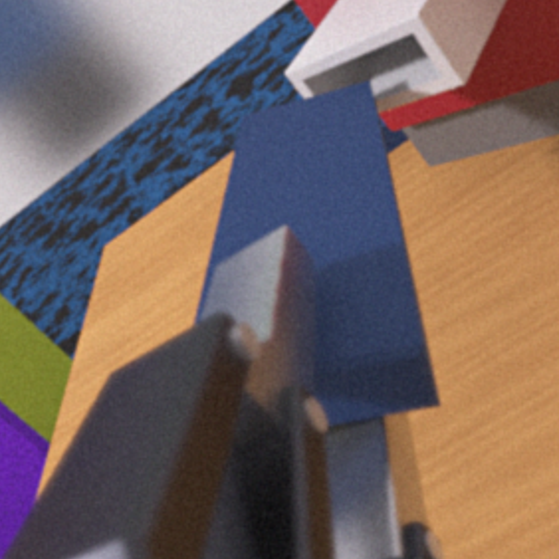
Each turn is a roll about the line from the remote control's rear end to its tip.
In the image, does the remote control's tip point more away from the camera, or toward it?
away
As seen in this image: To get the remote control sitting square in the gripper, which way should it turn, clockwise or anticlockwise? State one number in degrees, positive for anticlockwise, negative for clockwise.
+19
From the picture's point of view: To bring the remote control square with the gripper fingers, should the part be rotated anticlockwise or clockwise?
anticlockwise
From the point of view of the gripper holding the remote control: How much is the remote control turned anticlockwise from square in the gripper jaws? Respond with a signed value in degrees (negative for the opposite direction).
-19
